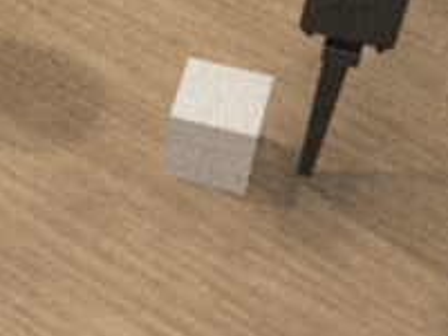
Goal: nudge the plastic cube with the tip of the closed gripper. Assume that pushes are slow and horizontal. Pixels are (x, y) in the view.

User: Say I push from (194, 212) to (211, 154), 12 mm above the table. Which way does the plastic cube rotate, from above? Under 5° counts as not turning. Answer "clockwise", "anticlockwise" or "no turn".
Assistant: no turn

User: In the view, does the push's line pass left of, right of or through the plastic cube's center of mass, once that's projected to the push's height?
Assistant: Through it

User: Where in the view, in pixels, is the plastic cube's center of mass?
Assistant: (216, 125)

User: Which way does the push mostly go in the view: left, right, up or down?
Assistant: up
